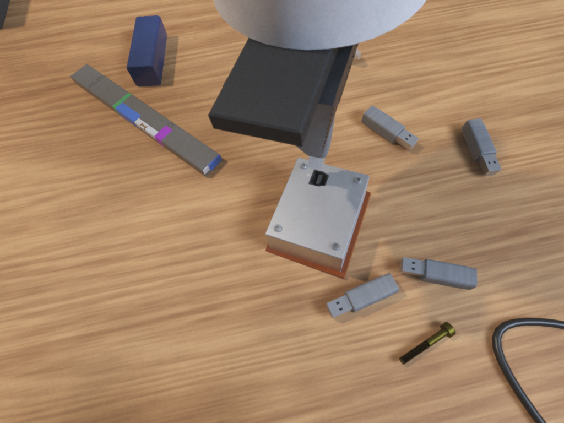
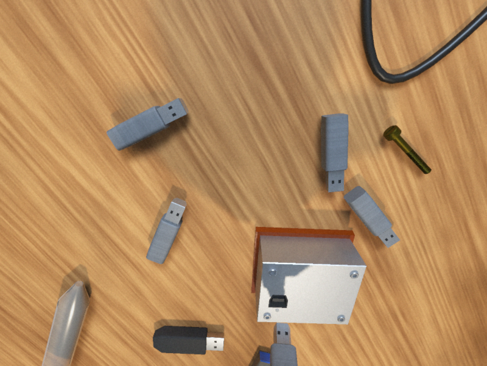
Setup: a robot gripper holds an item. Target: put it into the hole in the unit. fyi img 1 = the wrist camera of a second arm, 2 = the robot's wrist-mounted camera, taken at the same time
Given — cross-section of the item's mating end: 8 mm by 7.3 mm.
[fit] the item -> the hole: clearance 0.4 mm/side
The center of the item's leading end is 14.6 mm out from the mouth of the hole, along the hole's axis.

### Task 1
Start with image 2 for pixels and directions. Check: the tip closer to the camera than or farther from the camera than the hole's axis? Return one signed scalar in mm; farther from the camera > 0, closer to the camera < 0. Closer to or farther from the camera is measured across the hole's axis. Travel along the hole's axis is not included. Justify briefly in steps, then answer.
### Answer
Image 2: tip at [281, 328], hole at [278, 301]
Image 1: tip at [316, 163], hole at [319, 178]
Let g be the gap along the axis, d the offset away from image 2's camera, and s the offset to the right in image 2
s ≈ -0.3 mm
In image 2 it looks 12.0 mm out along the axis: 0.76 g + 0.64 d = 12.0
In image 1 it looks -1.2 mm across the axis (right is positive): -0.99 d - 0.13 s = -1.2
Solving: g = 14.7 mm, d = 1.3 mm
Answer: 1.3
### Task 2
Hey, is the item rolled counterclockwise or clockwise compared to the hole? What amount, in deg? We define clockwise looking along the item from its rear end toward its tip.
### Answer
Counterclockwise, 3°
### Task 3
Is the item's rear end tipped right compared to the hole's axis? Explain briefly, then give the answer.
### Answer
Tip at [281, 328]
10 mm back along its center line: [282, 347]
If it were straight, that would be at [284, 348]
The difference has a component of 2.0 px left
At about 2.17 px/mm, that's 2.0 / 2.17 = 0.9 mm
Its rear end leans asin(0.9 / 10) = 5° that way, so its tip points right
Answer: No
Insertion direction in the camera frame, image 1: [0.11, 0.44, 0.89]
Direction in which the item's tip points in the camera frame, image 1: [0.02, 0.51, 0.86]
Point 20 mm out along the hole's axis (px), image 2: [283, 336]
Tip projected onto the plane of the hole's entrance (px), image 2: [278, 303]
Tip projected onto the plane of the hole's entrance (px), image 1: [317, 178]
